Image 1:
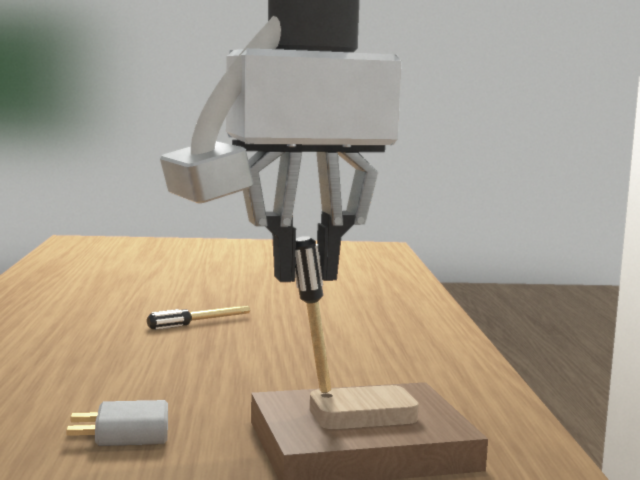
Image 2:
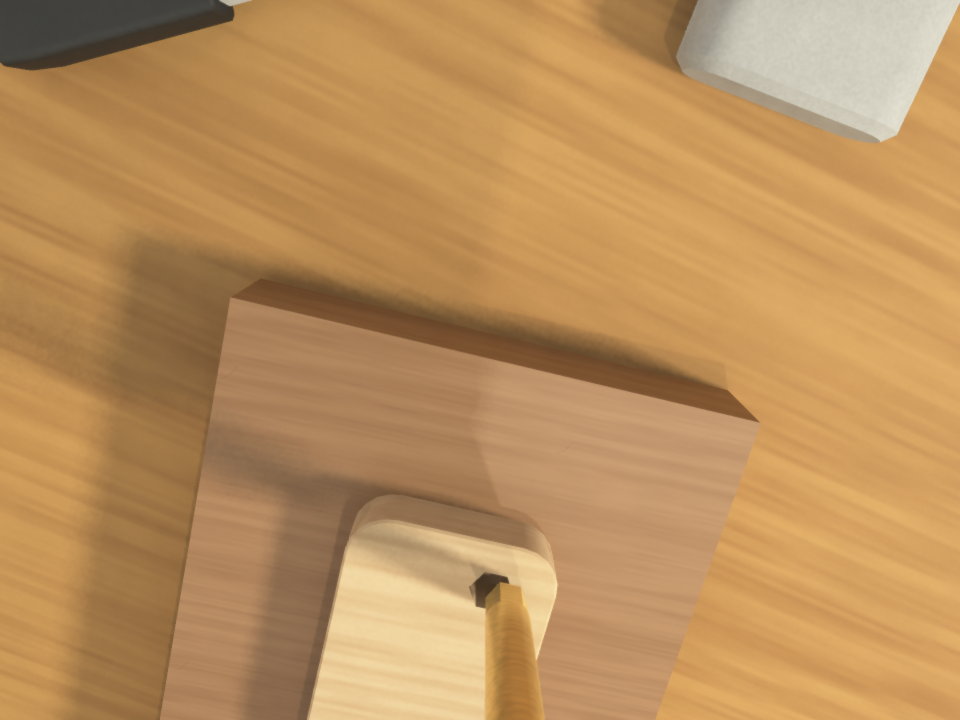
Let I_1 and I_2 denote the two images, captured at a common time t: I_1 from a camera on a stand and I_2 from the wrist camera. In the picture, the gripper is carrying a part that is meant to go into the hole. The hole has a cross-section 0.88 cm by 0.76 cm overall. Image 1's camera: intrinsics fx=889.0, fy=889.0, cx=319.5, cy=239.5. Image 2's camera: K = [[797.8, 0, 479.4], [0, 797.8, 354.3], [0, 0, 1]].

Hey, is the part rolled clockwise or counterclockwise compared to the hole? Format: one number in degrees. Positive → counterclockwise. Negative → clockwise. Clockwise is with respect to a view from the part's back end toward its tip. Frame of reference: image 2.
2
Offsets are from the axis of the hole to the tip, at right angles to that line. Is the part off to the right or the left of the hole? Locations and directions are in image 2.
It's off to the right.
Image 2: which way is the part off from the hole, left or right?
right
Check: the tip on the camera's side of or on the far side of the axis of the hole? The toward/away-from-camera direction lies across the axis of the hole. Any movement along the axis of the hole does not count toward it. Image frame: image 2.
Far side
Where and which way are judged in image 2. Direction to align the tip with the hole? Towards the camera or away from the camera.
Towards
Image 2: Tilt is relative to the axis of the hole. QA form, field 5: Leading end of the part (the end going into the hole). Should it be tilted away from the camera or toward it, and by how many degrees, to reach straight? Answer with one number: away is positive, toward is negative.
-11°
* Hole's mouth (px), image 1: (326, 395)
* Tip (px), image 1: (325, 390)
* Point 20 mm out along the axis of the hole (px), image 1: (327, 366)
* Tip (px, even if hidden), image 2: (506, 601)
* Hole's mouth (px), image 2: (491, 591)
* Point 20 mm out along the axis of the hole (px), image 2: (493, 657)
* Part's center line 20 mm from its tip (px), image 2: (509, 646)
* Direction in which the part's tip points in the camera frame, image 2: [0.01, -0.06, 1.00]
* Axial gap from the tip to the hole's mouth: 2.2 mm
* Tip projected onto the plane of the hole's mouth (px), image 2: (506, 594)
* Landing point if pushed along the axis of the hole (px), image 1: (325, 393)
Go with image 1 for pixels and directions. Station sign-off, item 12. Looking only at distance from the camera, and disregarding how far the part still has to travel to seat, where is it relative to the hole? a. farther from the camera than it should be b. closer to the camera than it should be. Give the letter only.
a
